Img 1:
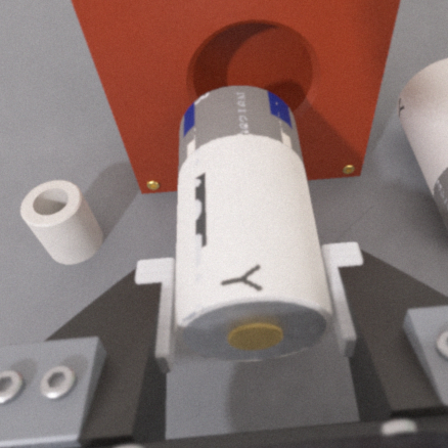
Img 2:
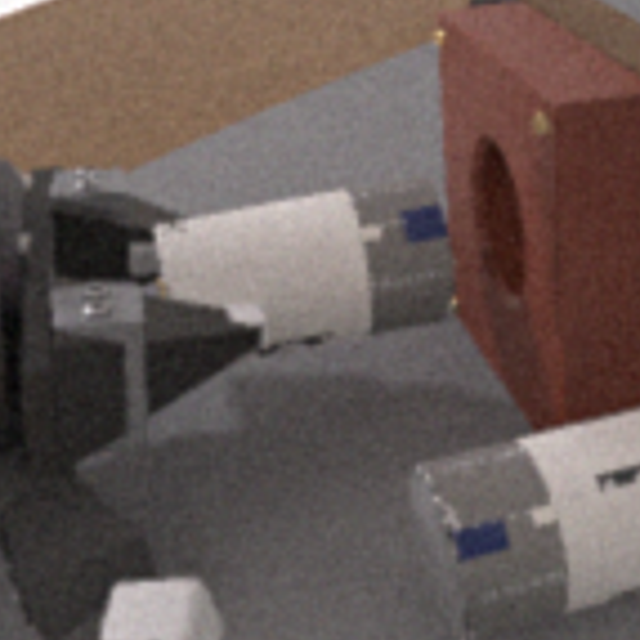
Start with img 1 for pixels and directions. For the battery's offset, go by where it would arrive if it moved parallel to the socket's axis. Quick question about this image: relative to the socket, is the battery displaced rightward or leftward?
It's displaced leftward.

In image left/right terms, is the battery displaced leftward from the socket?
Yes

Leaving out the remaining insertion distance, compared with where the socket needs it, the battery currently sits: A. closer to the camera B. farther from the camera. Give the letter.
B
